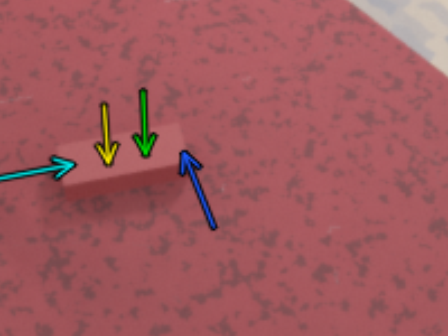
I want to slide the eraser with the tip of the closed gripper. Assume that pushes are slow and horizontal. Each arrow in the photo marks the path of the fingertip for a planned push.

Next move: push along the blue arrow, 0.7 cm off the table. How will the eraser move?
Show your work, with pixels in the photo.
The push goes from [213, 227] to [184, 153].
In the photo, it goes mostly up.
The center of mass is at [123, 161].
The push's line passes right of the center of mass.
Pushing up, right of the center of mass, turns it counterclockwise.
Answer: It slides, and turns counterclockwise by about 20° (seen from above).
